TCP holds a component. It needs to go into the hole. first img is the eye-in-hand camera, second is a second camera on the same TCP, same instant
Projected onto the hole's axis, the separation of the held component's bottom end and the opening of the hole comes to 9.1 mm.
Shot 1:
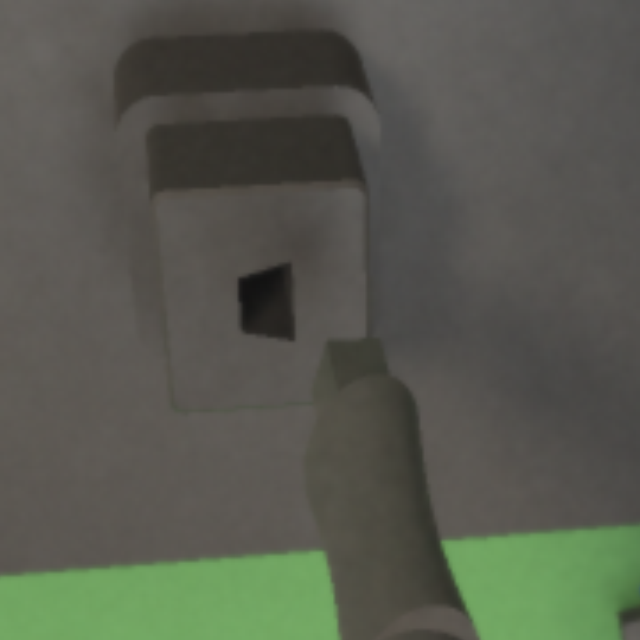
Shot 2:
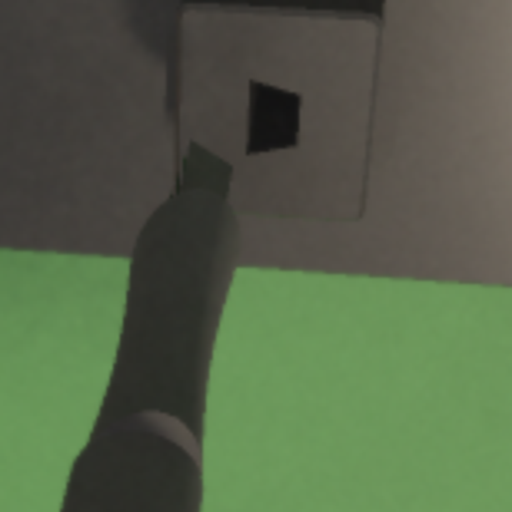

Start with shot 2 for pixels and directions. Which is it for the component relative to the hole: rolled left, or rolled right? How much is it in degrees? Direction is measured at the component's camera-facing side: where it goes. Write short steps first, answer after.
Across its tip, its midline runs from (178, 171) to (224, 187)
Matched to the hole, that would run from (177, 177) to (225, 181)
So it's rolled about 17° right
Answer: 17 degrees right
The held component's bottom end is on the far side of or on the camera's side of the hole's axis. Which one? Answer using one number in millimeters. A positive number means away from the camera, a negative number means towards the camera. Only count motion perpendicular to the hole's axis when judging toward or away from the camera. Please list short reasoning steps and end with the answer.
Shot 2: tip at (201, 179), hole at (273, 119)
Shot 1: tip at (343, 369), hole at (266, 304)
Let g be the gap along the axis, d the offset away from shot 2's camera, and s the offset to the right in shot 2
s ≈ -4.1 mm
In shot 2 it looks 4.6 mm out along the axis: 0.47 g + 0.88 d + 0.03 s = 4.6
In shot 1 it looks 4.7 mm out along the axis: 0.48 g - 0.86 d - 0.2 s = 4.7
Solving: g = 9.0 mm, d = 0.5 mm
Answer: 0.5
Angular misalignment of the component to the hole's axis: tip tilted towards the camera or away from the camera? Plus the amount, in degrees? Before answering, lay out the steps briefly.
If it were straight, the component would be seen about 30° from end-on
It's seen about 31° from end-on
Its tail end leans 31 - 30 = 1° away from the camera, so its tip points towards the camera
Answer: 1 degree towards
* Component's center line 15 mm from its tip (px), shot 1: (371, 501)
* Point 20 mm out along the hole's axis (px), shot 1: (292, 468)
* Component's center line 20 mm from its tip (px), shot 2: (164, 354)
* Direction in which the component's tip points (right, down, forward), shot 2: [0.13, -0.65, 0.75]
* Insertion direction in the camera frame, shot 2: [0.14, -0.64, 0.76]
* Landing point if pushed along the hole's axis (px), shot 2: (215, 115)
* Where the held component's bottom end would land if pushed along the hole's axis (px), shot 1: (328, 299)
